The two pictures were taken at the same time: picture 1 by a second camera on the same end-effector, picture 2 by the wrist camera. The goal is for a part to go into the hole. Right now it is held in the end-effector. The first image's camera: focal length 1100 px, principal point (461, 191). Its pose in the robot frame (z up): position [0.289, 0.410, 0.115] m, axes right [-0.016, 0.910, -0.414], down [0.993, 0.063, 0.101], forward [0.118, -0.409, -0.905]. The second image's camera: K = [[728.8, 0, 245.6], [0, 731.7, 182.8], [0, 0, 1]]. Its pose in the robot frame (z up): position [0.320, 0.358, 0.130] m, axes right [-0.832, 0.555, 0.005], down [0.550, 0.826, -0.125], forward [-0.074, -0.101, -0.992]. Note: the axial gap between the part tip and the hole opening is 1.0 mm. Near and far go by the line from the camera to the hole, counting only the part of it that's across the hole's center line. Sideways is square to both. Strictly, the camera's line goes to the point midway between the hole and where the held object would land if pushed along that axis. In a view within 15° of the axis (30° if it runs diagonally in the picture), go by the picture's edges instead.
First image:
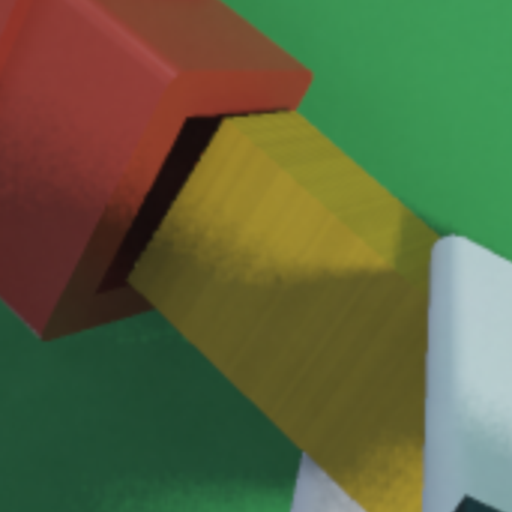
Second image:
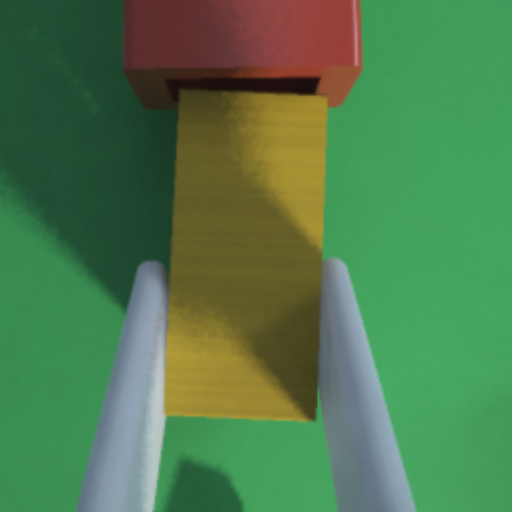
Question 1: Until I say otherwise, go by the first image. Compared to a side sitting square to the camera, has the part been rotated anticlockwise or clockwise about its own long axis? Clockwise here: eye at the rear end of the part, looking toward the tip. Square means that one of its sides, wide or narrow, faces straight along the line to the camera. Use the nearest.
Anticlockwise
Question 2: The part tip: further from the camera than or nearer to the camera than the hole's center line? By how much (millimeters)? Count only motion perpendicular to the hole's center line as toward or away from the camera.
Further, 1.4 mm
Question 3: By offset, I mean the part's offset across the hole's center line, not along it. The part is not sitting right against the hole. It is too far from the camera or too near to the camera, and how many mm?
Too far from the camera, by 1.4 mm.
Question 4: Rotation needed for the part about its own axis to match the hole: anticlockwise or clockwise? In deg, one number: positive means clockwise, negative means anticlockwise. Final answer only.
0
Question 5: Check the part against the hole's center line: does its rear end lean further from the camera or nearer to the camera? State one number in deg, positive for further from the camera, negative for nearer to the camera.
3
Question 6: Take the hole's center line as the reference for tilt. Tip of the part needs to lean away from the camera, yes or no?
Yes
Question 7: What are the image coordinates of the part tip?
(211, 191)
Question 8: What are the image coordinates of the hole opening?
(183, 200)
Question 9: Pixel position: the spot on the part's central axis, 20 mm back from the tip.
(342, 312)
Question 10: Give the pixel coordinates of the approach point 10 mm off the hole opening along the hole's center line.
(249, 257)
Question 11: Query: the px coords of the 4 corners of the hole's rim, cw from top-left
(186, 116), (269, 111), (181, 272), (94, 294)
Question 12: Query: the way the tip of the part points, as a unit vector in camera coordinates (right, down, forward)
[-0.74, -0.63, 0.23]
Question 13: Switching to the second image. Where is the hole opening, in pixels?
(242, 90)
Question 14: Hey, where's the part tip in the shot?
(253, 100)
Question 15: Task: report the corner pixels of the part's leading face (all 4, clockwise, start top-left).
(179, 87), (327, 94), (318, 111), (186, 105)
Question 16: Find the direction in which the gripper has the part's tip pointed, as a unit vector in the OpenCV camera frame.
[0.04, -0.99, 0.09]
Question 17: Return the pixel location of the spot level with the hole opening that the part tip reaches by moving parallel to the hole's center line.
(253, 93)
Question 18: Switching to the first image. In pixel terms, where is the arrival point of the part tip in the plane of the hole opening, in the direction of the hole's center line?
(204, 186)
